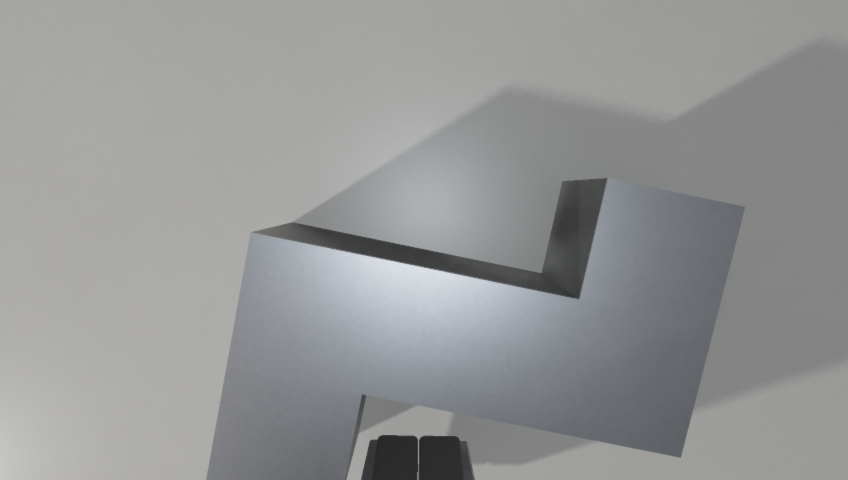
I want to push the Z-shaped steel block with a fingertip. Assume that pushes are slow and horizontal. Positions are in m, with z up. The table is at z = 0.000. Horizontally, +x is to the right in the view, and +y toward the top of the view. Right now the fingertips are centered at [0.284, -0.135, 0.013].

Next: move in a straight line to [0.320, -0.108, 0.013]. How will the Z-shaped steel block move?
It slides, and turns counterclockwise by about 20° (seen from above).
